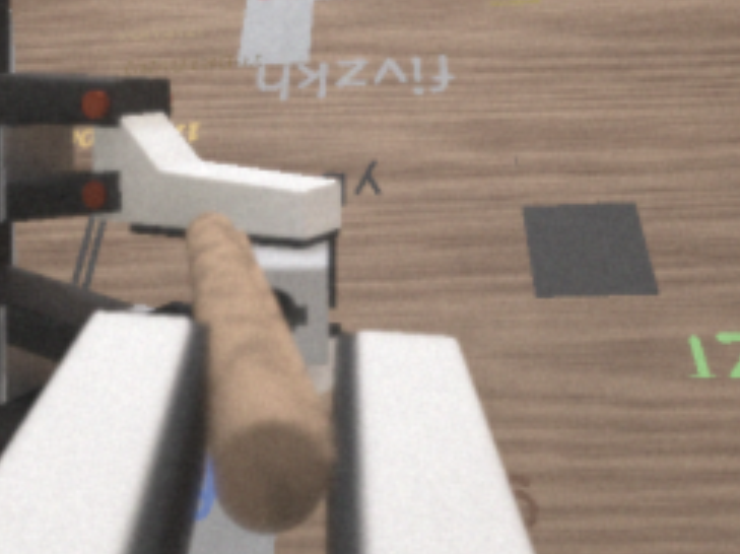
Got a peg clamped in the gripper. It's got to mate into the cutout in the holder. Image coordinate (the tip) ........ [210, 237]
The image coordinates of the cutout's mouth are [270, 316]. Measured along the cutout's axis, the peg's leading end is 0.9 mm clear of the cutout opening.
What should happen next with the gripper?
Tilt the peg's tail end 9.2° left, pivoting on its tip. Move the peg 8.3 mm right and 11.1 mm down in the image. Then push it straight in.
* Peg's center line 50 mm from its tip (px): [236, 340]
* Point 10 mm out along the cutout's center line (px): [266, 336]
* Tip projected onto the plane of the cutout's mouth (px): [211, 235]
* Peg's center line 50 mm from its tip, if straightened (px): [147, 340]
